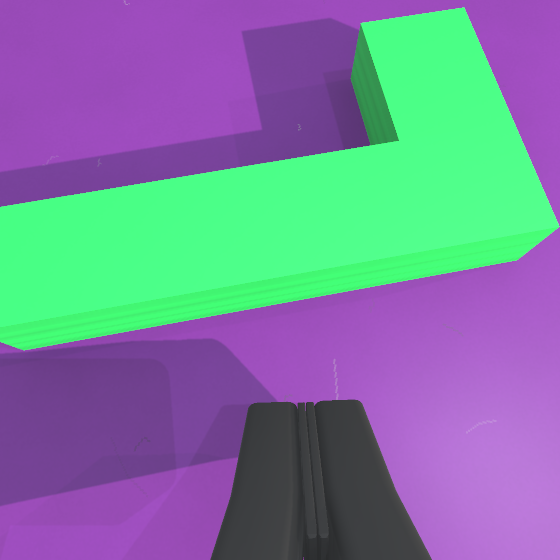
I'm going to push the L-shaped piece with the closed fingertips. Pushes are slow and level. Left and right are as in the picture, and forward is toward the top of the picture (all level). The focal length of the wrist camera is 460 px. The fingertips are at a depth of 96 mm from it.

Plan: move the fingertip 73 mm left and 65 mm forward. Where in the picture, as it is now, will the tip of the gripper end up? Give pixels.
(16, 170)

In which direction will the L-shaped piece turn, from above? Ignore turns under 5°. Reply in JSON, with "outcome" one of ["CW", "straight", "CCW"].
{"outcome": "CW"}

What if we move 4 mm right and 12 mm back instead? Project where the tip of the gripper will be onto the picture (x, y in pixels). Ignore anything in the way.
(326, 498)
